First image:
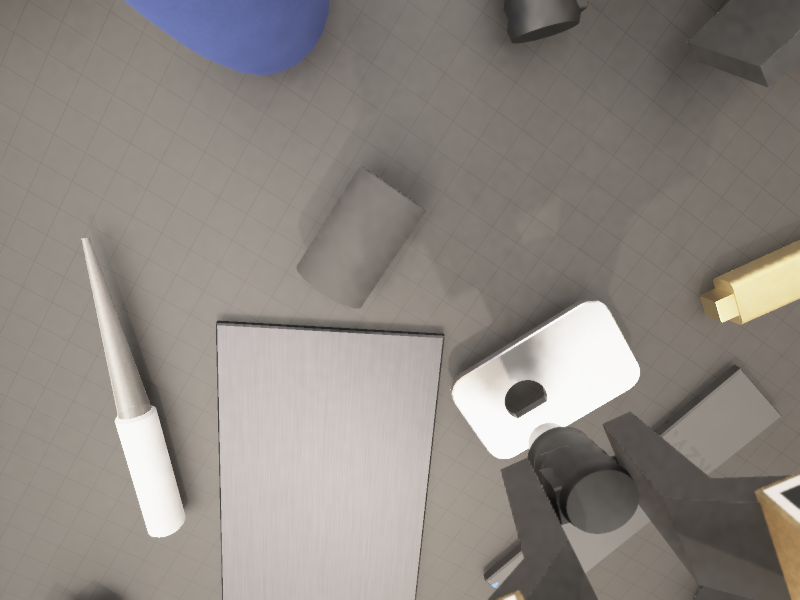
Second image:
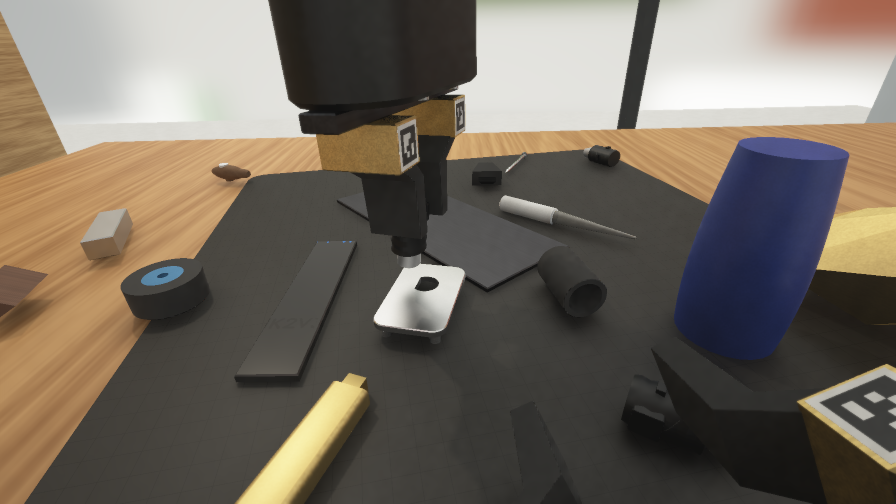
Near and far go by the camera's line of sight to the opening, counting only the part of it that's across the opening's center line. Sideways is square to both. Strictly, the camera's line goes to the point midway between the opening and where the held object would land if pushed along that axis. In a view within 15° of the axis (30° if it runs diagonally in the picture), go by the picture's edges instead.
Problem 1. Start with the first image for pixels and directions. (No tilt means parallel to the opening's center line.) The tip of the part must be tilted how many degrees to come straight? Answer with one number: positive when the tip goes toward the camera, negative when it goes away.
+6.0°
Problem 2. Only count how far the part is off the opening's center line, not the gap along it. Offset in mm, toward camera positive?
-8.4 mm
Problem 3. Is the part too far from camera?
Yes
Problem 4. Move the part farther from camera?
No
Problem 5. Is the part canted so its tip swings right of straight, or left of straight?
Left
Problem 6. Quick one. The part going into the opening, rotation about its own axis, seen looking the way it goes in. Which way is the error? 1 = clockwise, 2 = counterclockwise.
1
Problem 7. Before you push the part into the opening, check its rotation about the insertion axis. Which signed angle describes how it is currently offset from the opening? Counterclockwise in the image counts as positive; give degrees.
-18.9°
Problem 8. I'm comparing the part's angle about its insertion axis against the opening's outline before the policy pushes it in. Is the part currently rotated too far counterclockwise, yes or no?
No.
